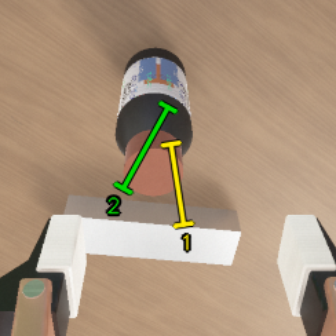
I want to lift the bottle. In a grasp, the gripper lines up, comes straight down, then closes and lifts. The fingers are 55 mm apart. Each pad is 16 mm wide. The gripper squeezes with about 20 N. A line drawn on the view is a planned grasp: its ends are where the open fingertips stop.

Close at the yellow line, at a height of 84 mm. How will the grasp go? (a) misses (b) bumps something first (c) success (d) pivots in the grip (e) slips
b
